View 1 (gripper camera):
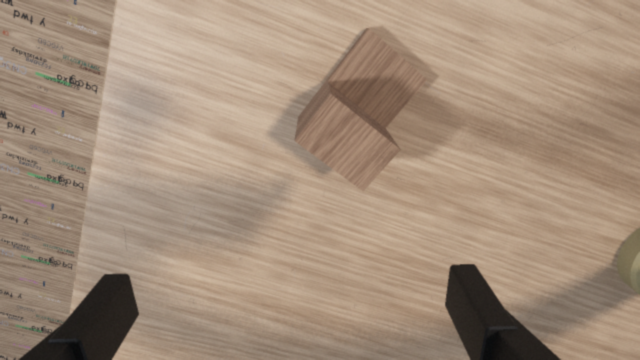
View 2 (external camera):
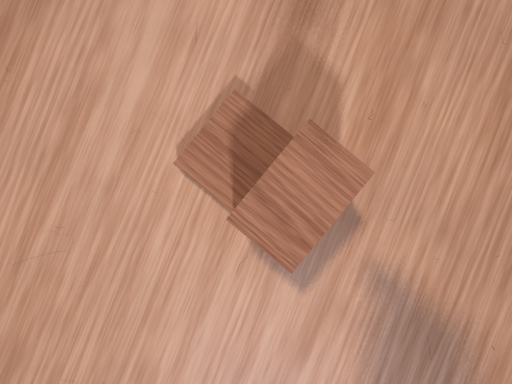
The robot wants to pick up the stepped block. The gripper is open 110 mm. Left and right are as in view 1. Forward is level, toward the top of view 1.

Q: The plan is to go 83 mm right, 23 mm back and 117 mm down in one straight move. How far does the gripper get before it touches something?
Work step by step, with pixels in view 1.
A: Path of the gripper's tip: (291, 290) to (426, 202)
Height above the table: 198 mm to 81 mm
Nothing is in the way.
Answer: All the way
